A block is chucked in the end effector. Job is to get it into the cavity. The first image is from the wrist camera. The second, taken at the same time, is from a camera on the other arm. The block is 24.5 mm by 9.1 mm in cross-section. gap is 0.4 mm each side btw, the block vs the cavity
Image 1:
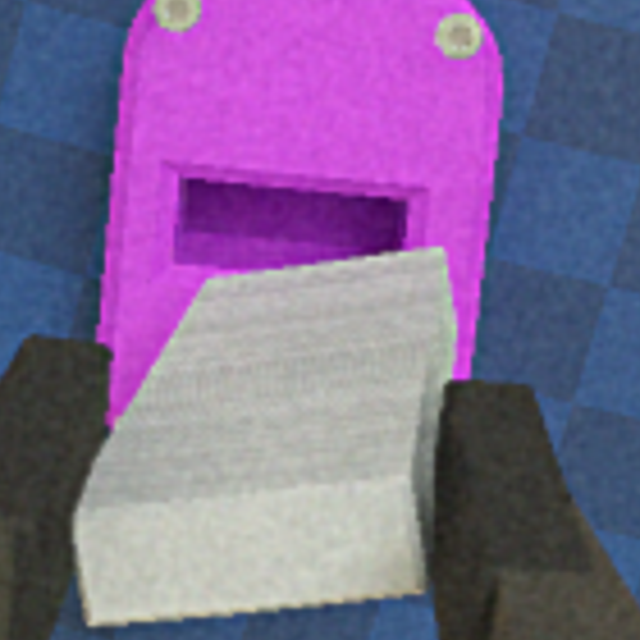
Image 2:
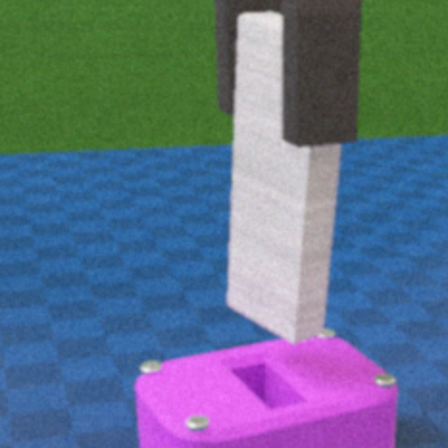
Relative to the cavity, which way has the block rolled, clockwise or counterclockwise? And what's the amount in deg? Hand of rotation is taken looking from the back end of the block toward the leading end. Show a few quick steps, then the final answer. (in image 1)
Across its leading end, its midline runs from [222, 317] to [444, 287]
Matched to the cavity, that would run from [221, 289] to [444, 315]
So it's rolled about 15° counterclockwise
Answer: 15 degrees counterclockwise

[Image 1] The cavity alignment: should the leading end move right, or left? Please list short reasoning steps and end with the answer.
Leading end at [332, 303], cavity at [289, 236]
Gap along the axis ≈ 12.3 mm
Pushed straight in, it lands at [332, 275]
Its miss has a component of 43.3 px right
Scale that way ≈ 9.23 px/mm
Offset = 43.3 / 9.23 = 4.7 mm
Answer: Left

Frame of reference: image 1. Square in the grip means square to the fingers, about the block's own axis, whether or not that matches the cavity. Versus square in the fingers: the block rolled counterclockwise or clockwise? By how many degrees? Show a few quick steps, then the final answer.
Across its leading end, its midline runs from [222, 317] to [444, 287]
Square in the fingers, that would run from [221, 289] to [444, 315]
So it's rolled about 15° counterclockwise
Answer: 15 degrees counterclockwise

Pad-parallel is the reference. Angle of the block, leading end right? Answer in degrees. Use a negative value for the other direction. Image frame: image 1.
+5

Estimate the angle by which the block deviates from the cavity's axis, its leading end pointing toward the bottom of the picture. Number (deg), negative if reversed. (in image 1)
-1

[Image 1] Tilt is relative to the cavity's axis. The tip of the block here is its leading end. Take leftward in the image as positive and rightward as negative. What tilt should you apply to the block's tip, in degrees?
5°

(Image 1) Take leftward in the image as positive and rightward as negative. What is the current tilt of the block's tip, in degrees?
-5°

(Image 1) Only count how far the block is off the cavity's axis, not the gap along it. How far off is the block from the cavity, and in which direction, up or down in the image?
4.4 mm down
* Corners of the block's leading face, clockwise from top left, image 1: [216, 282], [438, 251], [449, 323], [228, 352]
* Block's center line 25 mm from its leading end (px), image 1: [307, 375]
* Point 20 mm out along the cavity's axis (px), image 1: [284, 278]
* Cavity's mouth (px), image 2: [268, 378]
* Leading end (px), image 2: [274, 321]
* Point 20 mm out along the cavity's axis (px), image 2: [267, 301]
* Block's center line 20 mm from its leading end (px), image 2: [279, 243]
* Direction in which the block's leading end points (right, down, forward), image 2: [-0.11, 0.85, 0.51]
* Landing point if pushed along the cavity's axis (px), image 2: [274, 367]

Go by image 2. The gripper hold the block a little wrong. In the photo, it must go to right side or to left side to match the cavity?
Left side

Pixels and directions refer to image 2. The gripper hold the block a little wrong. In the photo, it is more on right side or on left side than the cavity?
Right side

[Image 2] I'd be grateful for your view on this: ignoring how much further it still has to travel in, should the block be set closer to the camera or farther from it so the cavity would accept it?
closer
